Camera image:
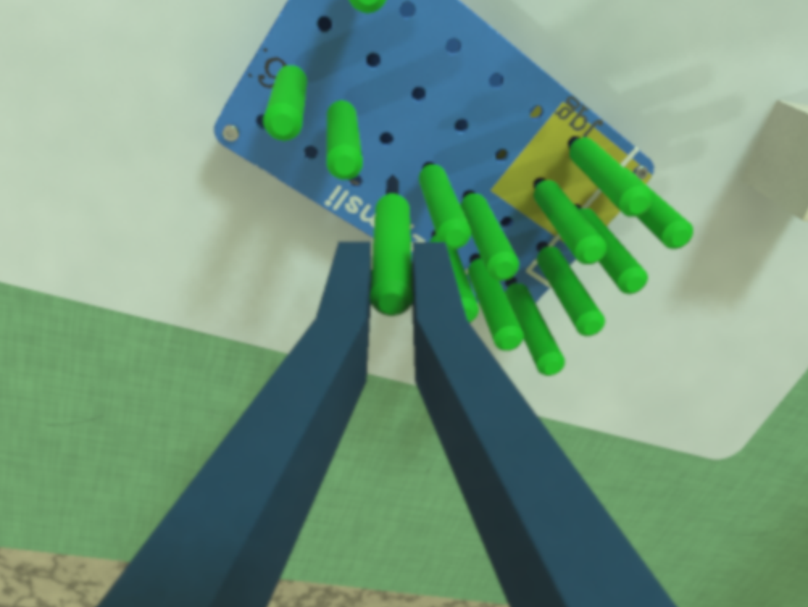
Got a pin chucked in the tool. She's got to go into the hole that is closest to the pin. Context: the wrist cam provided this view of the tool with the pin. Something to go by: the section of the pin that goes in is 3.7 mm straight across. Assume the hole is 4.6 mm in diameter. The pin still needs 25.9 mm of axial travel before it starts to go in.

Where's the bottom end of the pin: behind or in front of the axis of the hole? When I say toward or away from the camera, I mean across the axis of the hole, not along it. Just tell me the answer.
behind
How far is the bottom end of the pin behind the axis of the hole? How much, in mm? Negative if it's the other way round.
2.6
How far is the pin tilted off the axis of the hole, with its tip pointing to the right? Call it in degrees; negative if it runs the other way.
5
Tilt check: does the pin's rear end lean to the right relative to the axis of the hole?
no
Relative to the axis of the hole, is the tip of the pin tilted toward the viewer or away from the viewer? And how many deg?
1° toward
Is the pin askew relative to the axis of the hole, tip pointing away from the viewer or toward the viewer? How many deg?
1° toward
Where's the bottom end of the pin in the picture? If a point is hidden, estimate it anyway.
[392, 175]
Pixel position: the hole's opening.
[386, 139]
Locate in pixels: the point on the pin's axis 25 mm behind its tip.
[392, 211]
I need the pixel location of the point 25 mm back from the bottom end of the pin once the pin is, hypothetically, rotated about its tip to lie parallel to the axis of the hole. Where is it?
[400, 208]
